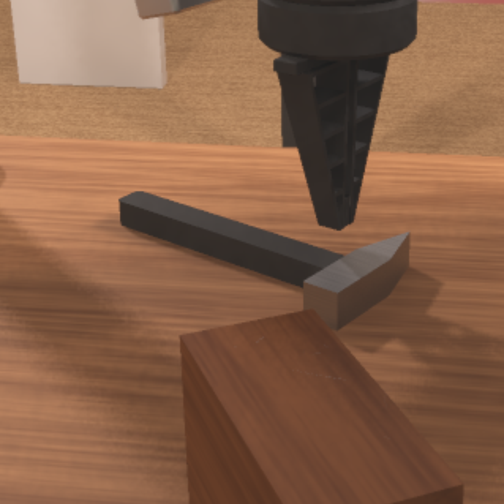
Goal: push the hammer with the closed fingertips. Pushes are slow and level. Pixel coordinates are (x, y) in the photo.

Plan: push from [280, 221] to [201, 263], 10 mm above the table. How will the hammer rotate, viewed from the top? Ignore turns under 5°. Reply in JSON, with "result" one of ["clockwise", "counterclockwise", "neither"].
{"result": "counterclockwise"}
